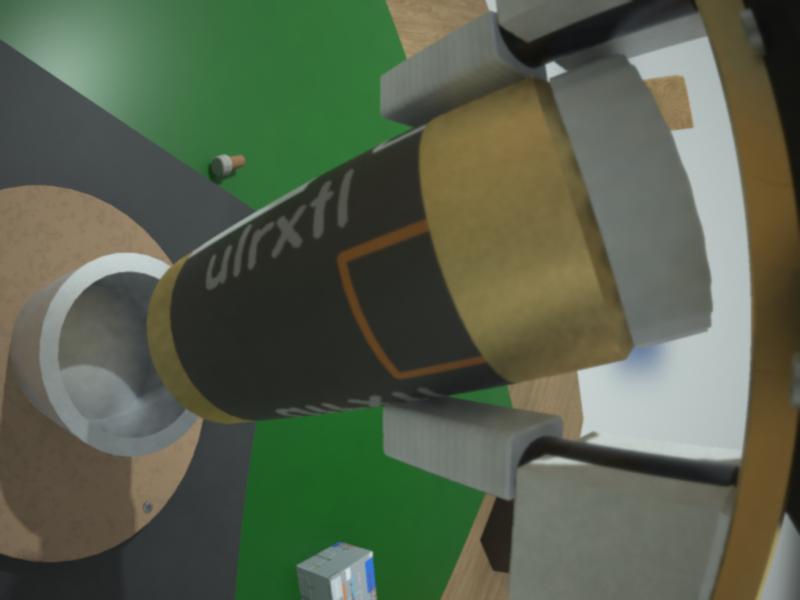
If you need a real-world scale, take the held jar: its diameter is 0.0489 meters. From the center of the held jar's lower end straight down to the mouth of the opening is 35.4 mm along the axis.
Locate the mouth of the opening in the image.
(135, 355)
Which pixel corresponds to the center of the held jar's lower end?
(220, 337)
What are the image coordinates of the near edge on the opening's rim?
(58, 354)
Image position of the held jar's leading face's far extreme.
(277, 337)
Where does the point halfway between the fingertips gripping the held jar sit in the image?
(410, 258)
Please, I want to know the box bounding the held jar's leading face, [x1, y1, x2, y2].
[150, 261, 278, 416]
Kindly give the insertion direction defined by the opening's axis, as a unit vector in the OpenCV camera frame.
[-0.86, 0.08, 0.51]
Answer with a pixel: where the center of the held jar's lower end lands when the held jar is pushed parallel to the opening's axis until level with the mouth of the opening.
(164, 338)
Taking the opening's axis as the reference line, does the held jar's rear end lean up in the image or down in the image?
up
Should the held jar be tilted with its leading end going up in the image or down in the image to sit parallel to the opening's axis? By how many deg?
10° up
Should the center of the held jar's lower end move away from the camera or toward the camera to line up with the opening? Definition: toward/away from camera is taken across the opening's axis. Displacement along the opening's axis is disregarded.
toward
